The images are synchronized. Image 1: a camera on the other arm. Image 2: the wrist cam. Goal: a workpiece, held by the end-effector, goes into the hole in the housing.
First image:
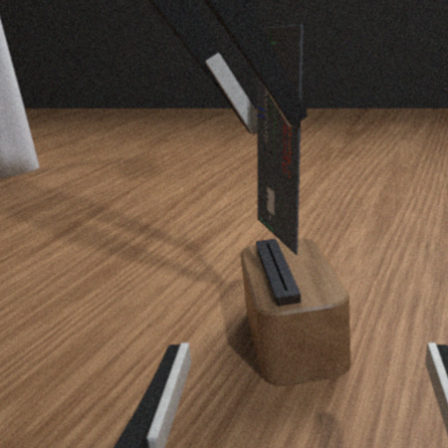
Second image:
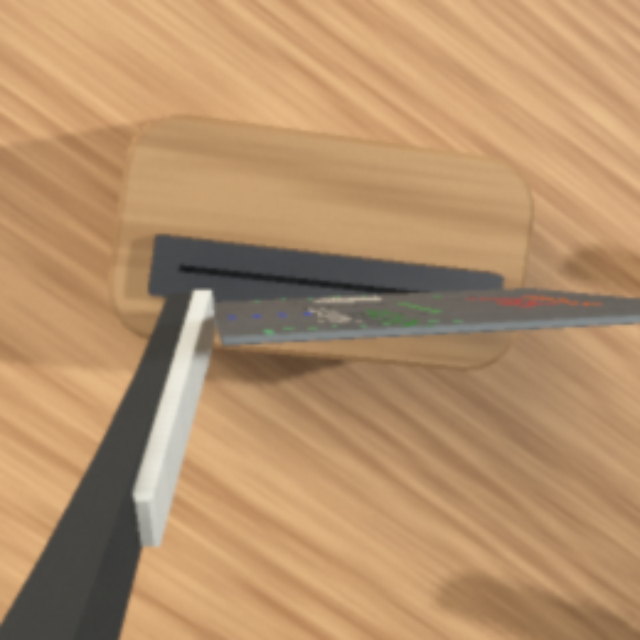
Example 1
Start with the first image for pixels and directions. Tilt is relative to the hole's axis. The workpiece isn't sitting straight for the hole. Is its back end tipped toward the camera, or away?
Away
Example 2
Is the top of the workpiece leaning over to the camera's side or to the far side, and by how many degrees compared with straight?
To the far side, 4.2 degrees.
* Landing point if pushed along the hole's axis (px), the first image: [278, 268]
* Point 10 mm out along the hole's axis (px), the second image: [341, 292]
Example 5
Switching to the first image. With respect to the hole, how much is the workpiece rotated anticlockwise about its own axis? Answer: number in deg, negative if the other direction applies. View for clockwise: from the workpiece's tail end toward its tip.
8.9
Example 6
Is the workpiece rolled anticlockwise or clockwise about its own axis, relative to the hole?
Anticlockwise
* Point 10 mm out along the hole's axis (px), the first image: [274, 244]
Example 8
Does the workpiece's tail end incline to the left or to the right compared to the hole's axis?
Right
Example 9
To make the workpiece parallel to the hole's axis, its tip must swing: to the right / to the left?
Right
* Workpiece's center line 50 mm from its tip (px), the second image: [430, 310]
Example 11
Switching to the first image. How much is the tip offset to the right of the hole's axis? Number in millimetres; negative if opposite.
1
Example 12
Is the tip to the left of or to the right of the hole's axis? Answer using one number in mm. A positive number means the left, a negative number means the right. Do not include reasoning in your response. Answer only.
-1
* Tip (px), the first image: [275, 235]
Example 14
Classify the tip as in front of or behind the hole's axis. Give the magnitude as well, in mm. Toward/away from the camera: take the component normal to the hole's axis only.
In front, 4 mm
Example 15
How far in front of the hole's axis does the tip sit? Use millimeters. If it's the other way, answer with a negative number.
4
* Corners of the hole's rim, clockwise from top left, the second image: [185, 265], [471, 296], [471, 303], [184, 272]
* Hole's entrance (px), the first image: [276, 264]
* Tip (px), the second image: [373, 297]
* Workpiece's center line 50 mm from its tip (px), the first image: [276, 120]
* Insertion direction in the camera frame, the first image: [0.05, 0.90, 0.42]
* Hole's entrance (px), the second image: [332, 285]
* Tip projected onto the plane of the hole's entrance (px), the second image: [356, 285]
